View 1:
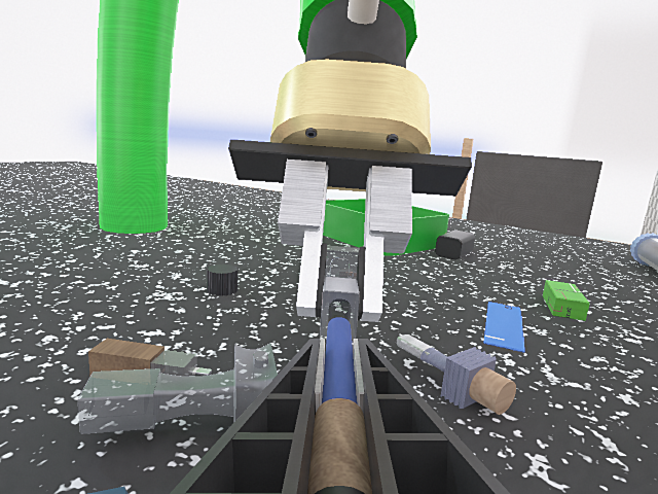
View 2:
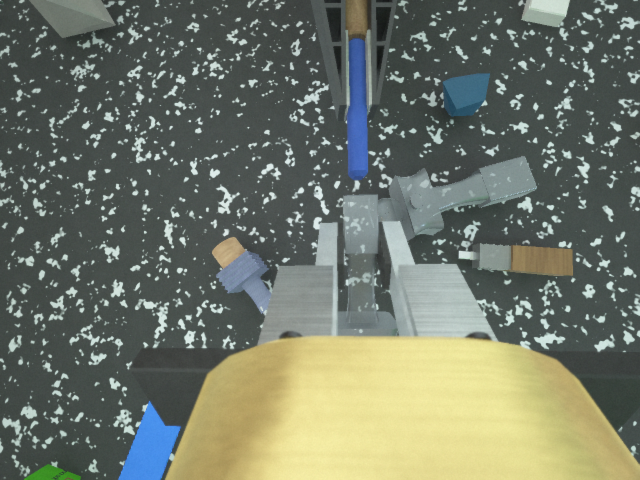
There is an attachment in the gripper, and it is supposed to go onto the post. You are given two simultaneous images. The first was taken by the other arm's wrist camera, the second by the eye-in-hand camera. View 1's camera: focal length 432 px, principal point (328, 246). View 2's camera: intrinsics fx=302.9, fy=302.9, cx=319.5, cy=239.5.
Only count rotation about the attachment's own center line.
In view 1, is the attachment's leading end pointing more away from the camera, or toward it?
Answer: Toward
